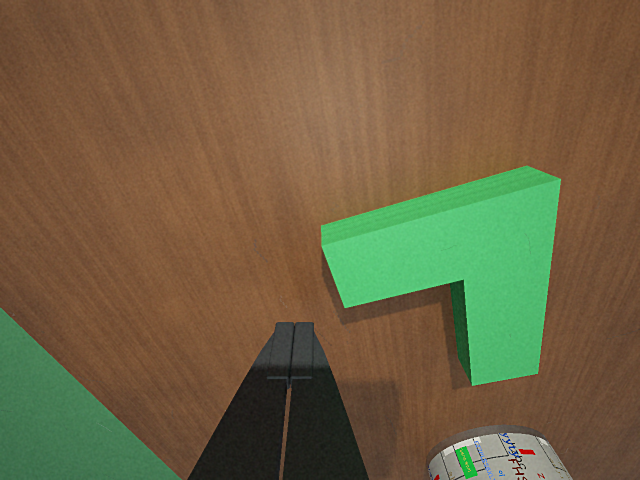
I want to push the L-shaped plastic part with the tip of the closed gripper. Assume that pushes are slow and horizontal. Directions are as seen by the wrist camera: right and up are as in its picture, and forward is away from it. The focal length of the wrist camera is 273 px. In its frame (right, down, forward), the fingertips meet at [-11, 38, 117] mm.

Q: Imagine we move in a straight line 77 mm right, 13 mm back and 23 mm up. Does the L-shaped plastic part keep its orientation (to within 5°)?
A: Yes.

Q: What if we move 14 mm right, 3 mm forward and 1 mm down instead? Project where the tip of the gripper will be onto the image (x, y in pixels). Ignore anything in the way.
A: [327, 326]

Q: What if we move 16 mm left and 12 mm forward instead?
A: [263, 319]

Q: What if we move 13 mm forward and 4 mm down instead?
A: [297, 326]

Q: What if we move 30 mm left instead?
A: [225, 327]
